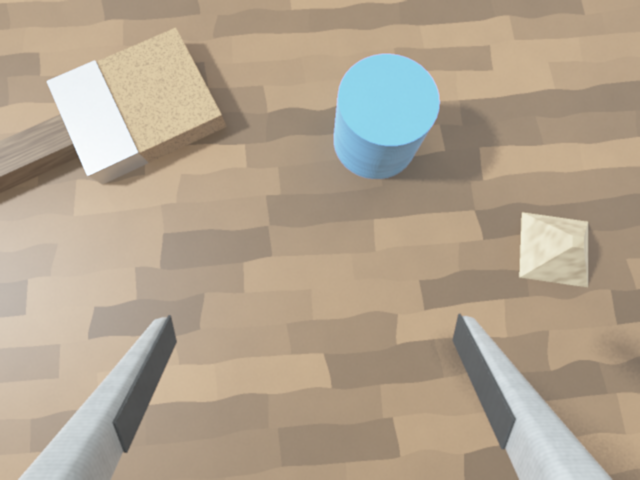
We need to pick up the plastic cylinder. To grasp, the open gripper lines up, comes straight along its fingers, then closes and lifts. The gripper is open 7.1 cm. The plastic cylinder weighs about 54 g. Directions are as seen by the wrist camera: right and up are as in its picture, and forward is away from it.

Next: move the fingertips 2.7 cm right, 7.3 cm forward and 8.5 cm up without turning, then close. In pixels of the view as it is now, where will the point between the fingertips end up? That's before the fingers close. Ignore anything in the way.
[377, 98]

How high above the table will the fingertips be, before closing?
3.6 cm

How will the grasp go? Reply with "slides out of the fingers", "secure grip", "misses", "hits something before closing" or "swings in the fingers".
secure grip

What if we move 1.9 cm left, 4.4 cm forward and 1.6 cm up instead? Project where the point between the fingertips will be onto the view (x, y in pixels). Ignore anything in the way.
[263, 258]

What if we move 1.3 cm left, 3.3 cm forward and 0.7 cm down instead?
[277, 327]

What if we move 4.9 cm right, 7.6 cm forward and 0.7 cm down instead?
[427, 305]

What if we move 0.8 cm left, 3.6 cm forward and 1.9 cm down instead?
[292, 359]

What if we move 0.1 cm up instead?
[315, 323]

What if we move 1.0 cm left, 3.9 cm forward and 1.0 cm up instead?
[287, 274]

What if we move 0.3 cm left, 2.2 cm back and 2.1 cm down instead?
[299, 458]

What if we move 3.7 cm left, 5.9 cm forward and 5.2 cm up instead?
[227, 166]
